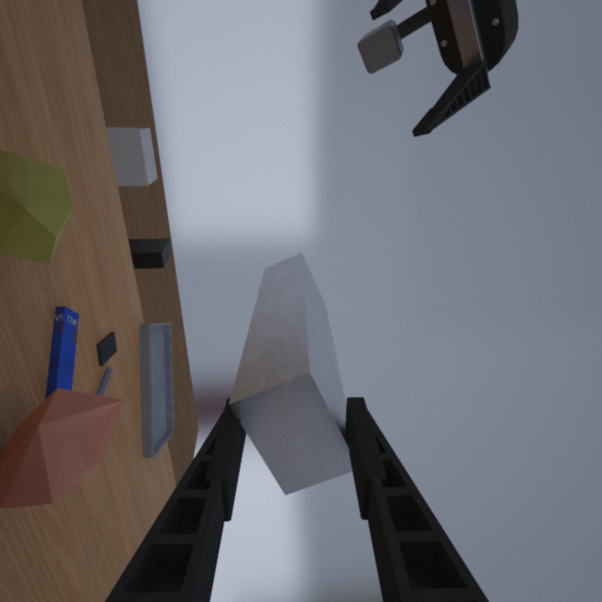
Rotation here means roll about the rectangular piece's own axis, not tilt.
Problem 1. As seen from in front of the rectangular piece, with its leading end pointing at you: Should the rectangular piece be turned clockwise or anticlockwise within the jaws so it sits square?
Anticlockwise

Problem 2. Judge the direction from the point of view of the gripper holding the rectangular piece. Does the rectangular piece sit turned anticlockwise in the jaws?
Yes

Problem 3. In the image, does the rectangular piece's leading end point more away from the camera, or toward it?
Away

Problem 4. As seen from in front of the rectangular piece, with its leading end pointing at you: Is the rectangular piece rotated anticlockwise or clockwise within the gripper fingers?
Clockwise
